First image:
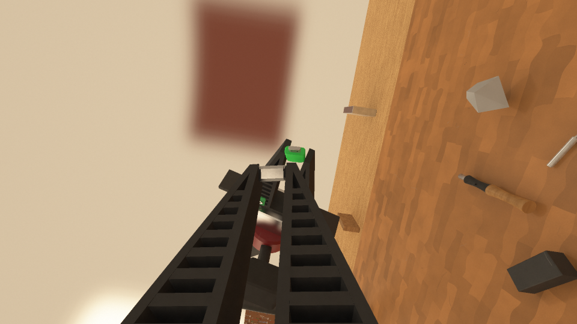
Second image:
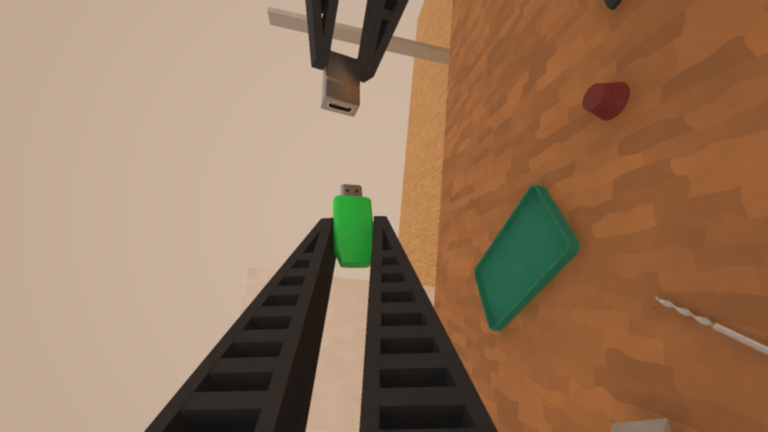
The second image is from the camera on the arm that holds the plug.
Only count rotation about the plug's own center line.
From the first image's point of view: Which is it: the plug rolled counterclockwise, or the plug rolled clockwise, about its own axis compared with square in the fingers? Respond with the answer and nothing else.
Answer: Counterclockwise
